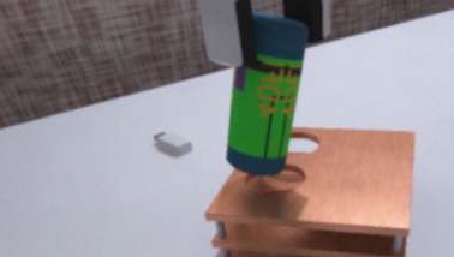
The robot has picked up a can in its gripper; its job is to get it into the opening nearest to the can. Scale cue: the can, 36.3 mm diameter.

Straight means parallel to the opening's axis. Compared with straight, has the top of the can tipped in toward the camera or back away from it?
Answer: It has tipped 6 degrees back away from the camera.
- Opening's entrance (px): [275, 178]
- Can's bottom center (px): [255, 165]
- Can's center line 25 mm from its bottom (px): [260, 124]
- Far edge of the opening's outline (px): [273, 163]
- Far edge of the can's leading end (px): [253, 156]
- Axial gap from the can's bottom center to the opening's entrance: 12 mm
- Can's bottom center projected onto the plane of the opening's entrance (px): [258, 182]
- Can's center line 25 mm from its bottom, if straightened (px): [249, 125]
